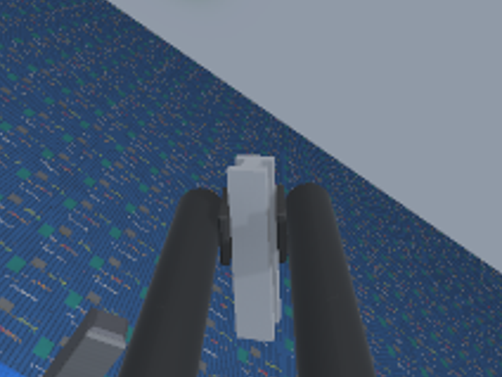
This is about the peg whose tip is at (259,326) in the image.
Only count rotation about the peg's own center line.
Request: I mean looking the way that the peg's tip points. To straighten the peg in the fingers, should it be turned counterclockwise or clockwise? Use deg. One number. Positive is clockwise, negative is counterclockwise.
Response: -14

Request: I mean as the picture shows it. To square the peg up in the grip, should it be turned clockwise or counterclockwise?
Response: Counterclockwise
